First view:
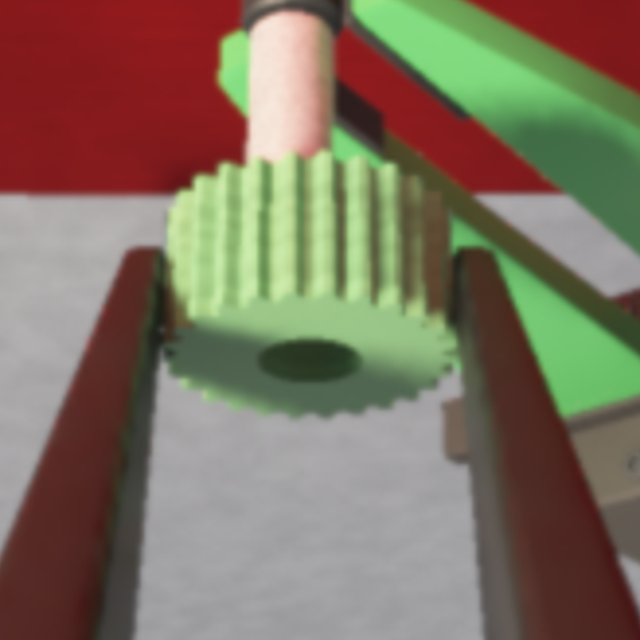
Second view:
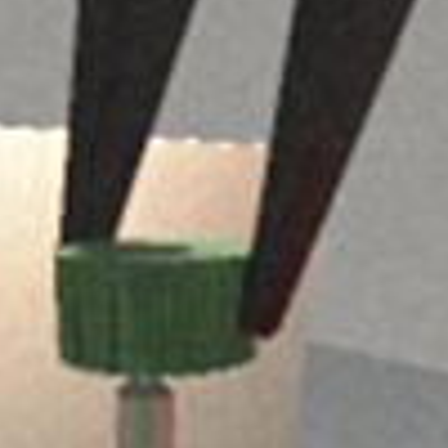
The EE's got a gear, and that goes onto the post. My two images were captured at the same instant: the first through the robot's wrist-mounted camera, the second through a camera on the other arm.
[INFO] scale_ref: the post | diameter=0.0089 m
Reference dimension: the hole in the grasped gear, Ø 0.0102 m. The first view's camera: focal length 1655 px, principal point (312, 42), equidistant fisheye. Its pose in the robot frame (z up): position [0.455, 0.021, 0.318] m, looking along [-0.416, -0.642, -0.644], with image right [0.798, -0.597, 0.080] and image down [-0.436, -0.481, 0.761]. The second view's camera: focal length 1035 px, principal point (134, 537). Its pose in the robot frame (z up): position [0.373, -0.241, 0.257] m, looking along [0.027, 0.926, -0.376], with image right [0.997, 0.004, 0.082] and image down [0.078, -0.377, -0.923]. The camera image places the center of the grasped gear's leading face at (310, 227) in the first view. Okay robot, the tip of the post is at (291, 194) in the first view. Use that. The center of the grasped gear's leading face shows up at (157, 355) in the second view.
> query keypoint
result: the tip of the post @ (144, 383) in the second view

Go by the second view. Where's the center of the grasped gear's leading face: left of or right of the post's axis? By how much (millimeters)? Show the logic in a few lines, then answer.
Leading end at (157, 355), post at (144, 383)
Gap along the axis ≈ 4.2 mm
Pushed straight on, it lands at (157, 384)
Its miss has a component of 13.3 px right
Scale that way ≈ 6.89 px/mm
Offset = 13.3 / 6.89 = 1.9 mm
=> 1.9 mm right

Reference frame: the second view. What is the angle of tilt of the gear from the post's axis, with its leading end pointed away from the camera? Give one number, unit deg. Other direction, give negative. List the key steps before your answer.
If it were straight, the gear would be seen about 77° from end-on
It's seen about 77° from end-on
Its back end leans 77 - 77 = 0°
=> 0

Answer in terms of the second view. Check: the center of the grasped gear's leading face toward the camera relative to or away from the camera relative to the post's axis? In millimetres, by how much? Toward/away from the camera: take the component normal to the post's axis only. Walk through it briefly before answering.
The second view: leading end at (157, 355), post at (144, 383)
The first view: leading end at (310, 227), post at (291, 194)
Let g be the gap along the axis, d the offset away from the second view's camera, and s the offset to the right in the second view
s ≈ 1.9 mm
In the second view it looks 3.9 mm out along the axis: 0.97 g + 0.24 d = 3.9
In the first view it looks 3.2 mm out along the axis: 0.86 g - 0.41 d - 0.31 s = 3.2
Solving: g = 4.2 mm, d = -0.5 mm
=> 0.5 mm toward
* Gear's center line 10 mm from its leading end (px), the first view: (310, 315)
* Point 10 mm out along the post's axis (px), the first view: (290, 281)
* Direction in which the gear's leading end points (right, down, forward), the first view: [0.00, -0.80, 0.59]
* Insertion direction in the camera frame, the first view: [0.00, -0.80, 0.59]
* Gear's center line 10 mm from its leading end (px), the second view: (156, 284)
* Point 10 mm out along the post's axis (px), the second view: (143, 314)
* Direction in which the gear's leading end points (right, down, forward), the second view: [0.02, 0.92, 0.38]
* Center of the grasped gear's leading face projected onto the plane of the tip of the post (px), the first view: (310, 191)
